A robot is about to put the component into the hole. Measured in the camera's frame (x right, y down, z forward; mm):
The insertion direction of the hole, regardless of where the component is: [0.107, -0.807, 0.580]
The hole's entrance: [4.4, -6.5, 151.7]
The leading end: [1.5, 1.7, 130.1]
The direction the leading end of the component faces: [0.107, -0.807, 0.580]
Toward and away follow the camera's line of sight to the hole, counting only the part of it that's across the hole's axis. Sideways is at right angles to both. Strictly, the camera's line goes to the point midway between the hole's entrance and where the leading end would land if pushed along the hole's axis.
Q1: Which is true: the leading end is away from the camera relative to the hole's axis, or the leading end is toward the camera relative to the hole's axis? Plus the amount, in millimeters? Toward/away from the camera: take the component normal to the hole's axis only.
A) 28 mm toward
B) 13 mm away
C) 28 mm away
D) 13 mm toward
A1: D
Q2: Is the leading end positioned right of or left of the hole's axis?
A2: left
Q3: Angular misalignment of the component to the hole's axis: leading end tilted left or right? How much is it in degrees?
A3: 0°
